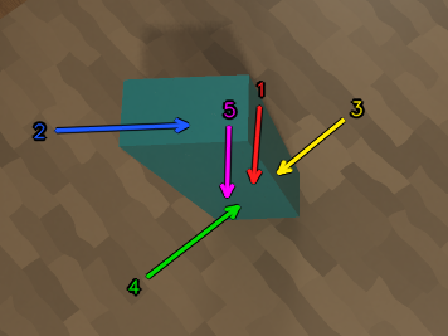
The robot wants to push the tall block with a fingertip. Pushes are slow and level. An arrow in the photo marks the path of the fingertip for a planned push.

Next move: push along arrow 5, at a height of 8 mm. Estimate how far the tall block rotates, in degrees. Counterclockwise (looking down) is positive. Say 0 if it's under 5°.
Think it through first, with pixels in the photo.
The push goes from (228, 127) to (227, 195).
In the photo, it goes mostly down.
The center of mass is at (229, 162). Projected to the push's height, it's at (255, 192).
The push's line passes left of the center of mass.
Pushing down, left of the center of mass, turns it counterclockwise.
Answer: 44
